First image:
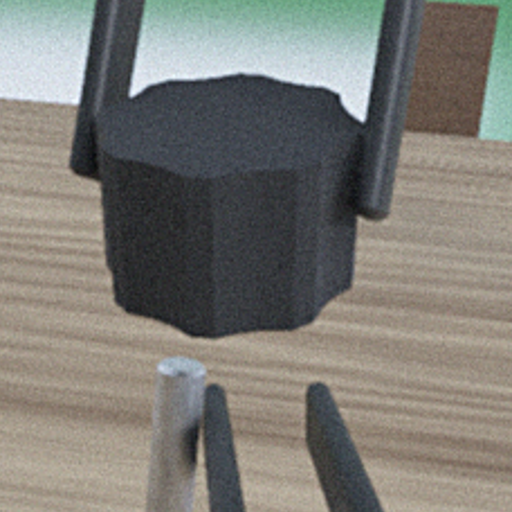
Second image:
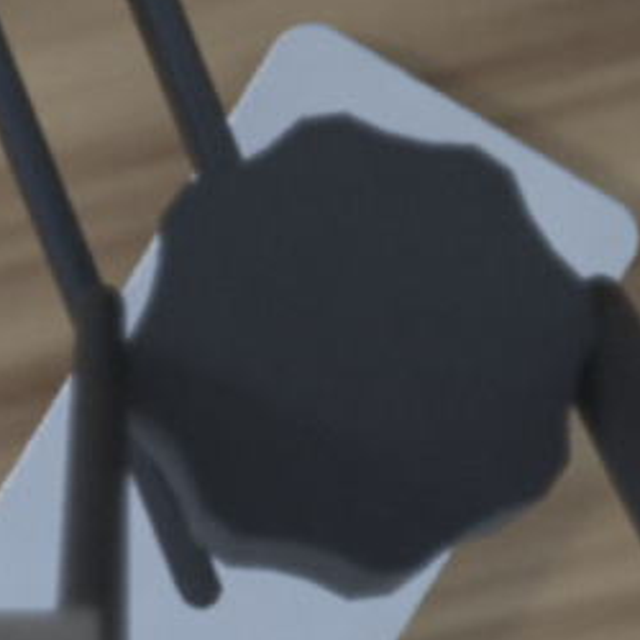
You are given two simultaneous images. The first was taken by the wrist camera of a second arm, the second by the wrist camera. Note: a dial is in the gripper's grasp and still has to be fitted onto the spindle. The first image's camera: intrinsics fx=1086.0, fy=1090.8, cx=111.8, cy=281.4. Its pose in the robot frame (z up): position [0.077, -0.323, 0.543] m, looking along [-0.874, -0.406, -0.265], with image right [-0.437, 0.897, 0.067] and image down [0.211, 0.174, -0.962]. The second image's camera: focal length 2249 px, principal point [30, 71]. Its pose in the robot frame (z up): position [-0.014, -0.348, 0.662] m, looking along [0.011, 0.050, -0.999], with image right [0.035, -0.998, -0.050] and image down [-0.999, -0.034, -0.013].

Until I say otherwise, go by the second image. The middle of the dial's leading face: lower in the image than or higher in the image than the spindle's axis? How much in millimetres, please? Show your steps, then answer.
Leading end at [334, 388], spindle at [396, 414]
Gap along the axis ≈ 12.9 mm
Pushed straight on, it lands at [318, 365]
Its miss has a component of 47.9 px toward the top of the picture
Scale that way ≈ 14.05 px/mm
Offset = 47.9 / 14.05 = 3.4 mm
Final answer: Higher, 3.4 mm
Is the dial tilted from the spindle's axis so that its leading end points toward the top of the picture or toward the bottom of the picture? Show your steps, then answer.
Leading end at [334, 388]
10 mm back along its center line: [348, 361]
If it were straight, that would be at [347, 409]
The difference has a component of 47.8 px toward the top of the picture
At about 16.33 px/mm, that's 47.8 / 16.33 = 2.9 mm
Its rear end leans asin(2.9 / 10) = 17° that way, so its leading end points toward the bottom of the picture
Final answer: Down
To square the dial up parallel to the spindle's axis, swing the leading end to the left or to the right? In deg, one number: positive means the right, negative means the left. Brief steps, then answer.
Leading end at [334, 388]
10 mm back along its center line: [348, 361]
If it were straight, that would be at [347, 409]
The difference has a component of 1.0 px to the right
At about 16.4 px/mm, that's 1.0 / 16.4 = 0.1 mm
Its rear end leans asin(0.1 / 10) = 1° that way, so its leading end points to the left
Final answer: 1
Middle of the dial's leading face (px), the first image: [227, 272]
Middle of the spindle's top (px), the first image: [181, 364]
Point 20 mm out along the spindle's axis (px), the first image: [196, 196]
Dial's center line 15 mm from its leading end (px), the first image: [226, 146]
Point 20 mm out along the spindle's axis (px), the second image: [432, 458]
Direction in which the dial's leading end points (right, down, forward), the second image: [0.04, 0.30, 0.95]
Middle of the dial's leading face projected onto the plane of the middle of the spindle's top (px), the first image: [216, 382]
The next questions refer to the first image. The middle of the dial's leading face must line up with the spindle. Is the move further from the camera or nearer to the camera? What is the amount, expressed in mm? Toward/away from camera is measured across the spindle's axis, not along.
Further, 4.9 mm
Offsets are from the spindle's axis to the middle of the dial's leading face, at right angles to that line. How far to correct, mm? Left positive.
4.2 mm
